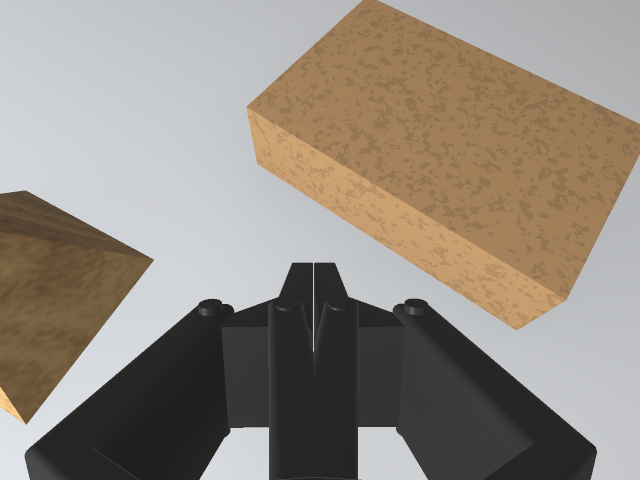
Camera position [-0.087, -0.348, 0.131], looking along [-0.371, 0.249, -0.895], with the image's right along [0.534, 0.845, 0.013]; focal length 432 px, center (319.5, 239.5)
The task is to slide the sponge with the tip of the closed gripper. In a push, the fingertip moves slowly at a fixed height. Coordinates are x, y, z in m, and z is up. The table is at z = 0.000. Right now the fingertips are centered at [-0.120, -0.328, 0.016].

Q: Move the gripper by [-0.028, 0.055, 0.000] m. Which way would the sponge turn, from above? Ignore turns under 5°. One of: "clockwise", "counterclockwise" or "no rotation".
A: clockwise

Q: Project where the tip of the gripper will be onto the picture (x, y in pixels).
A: [408, 148]

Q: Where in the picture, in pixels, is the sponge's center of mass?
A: [435, 148]

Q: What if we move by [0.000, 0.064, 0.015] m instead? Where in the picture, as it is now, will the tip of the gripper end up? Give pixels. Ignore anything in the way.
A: [503, 171]

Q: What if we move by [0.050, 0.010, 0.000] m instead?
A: [460, 449]
